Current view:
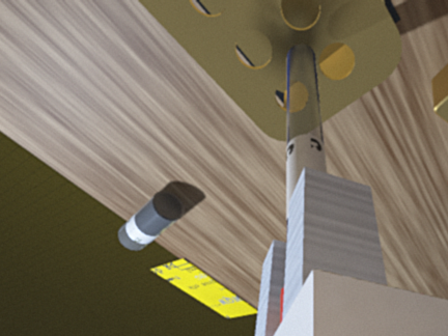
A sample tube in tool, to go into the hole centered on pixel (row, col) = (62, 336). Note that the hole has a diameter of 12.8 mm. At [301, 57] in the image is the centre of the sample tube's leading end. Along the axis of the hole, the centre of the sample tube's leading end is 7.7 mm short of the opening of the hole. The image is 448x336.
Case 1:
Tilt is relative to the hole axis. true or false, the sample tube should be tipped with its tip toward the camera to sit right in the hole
false
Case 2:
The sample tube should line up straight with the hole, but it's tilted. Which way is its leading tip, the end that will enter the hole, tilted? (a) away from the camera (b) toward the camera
b
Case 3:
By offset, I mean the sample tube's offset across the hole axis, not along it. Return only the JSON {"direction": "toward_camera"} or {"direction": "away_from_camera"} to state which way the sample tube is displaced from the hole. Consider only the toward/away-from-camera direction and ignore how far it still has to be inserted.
{"direction": "toward_camera"}
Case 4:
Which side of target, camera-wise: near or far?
Near.
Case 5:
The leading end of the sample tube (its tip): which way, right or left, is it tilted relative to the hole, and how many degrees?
Left, 2.0°
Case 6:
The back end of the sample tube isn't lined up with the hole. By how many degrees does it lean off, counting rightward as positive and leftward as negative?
+2.0°
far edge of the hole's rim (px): [337, 80]
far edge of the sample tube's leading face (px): [302, 70]
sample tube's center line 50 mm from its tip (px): [305, 154]
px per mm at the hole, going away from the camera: 2.9
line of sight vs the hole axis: 21.5 degrees
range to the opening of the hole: 14.8 cm
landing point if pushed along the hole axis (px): [301, 48]
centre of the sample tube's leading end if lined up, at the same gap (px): [337, 71]
